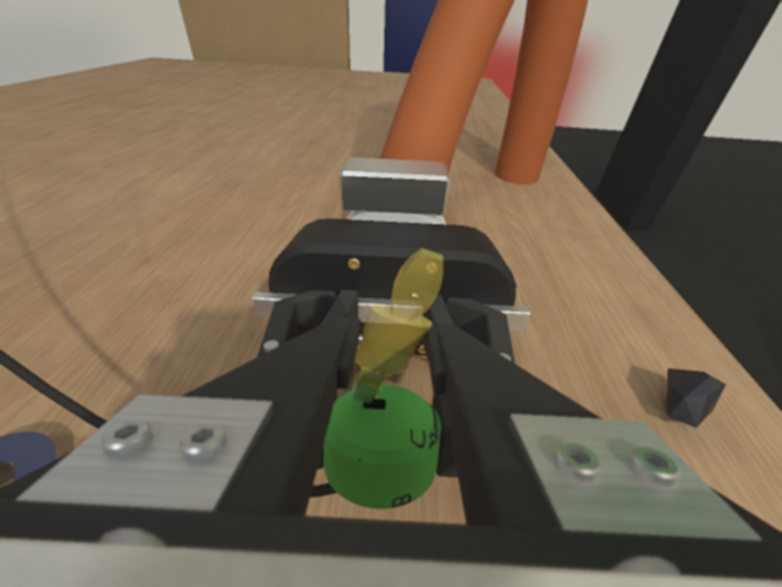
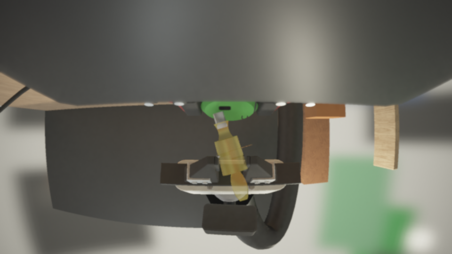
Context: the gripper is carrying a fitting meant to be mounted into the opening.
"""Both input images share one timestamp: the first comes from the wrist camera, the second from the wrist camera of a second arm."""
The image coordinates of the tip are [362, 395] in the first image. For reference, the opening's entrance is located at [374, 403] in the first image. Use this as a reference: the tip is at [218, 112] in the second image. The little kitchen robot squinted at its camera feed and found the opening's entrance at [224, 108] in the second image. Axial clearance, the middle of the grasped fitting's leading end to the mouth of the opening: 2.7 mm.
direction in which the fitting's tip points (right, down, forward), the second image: [-0.28, -0.96, -0.03]
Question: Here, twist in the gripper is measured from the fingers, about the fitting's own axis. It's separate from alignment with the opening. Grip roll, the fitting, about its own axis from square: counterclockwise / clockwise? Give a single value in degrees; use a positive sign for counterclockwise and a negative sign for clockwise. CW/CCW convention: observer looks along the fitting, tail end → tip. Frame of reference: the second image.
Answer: -3
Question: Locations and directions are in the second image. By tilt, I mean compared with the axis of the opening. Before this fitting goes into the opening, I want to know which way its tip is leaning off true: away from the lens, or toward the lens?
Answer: Toward the lens
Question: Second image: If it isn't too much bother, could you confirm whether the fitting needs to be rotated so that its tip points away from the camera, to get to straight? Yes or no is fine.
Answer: Yes
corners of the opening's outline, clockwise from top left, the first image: [363, 397], [386, 399], [385, 410], [361, 408]
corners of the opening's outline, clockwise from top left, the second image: [218, 106], [231, 106], [230, 110], [218, 110]
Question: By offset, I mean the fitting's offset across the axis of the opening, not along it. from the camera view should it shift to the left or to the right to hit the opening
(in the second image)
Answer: to the right
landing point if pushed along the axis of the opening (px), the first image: [362, 403]
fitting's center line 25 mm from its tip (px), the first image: [389, 340]
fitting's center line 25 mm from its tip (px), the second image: [230, 156]
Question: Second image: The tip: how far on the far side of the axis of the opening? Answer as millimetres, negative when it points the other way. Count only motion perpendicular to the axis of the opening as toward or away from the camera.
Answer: 0.1
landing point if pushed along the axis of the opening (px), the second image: [218, 108]
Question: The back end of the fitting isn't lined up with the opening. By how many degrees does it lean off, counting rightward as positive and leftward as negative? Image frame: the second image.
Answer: +17°
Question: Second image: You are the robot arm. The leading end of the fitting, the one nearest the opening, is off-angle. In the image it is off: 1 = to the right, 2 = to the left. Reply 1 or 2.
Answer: 2
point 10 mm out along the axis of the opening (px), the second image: [224, 125]
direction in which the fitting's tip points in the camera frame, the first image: [-0.31, 0.70, 0.64]
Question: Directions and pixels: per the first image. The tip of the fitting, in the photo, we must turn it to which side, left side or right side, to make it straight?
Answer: right
